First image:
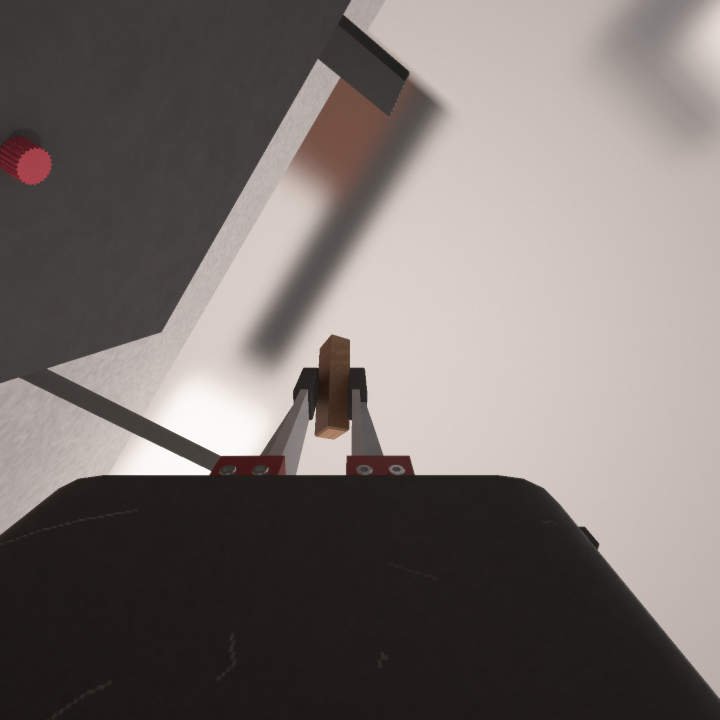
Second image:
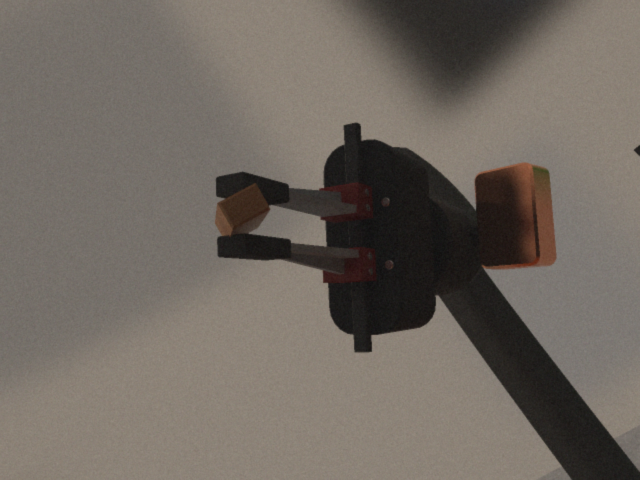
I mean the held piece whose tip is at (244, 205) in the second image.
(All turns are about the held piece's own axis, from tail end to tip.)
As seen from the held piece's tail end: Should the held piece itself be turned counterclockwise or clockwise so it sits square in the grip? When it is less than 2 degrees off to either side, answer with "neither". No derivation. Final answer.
counterclockwise
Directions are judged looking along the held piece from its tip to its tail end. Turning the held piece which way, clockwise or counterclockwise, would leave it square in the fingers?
clockwise
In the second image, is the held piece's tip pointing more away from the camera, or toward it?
toward
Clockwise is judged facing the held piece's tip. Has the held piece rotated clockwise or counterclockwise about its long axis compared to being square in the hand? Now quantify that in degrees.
counterclockwise, 28 degrees
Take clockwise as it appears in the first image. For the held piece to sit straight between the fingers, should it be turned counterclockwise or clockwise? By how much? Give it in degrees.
counterclockwise, 28 degrees
